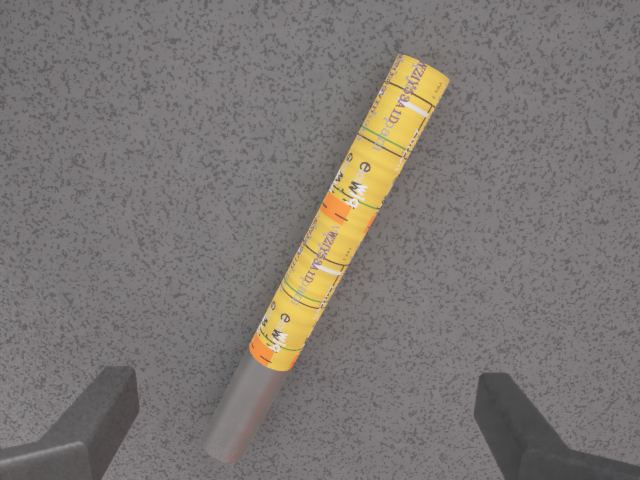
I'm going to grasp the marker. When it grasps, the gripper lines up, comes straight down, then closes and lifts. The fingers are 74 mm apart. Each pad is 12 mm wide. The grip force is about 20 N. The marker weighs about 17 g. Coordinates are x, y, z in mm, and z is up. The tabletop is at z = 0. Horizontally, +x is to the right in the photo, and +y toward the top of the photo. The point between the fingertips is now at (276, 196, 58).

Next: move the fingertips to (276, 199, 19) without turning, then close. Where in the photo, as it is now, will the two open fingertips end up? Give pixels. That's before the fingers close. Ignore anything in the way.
(184, 303) and (434, 307)

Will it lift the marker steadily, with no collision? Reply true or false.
false

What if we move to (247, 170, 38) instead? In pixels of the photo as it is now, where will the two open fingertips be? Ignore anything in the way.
(70, 429) and (339, 433)

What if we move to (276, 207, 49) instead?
(145, 327) and (468, 333)
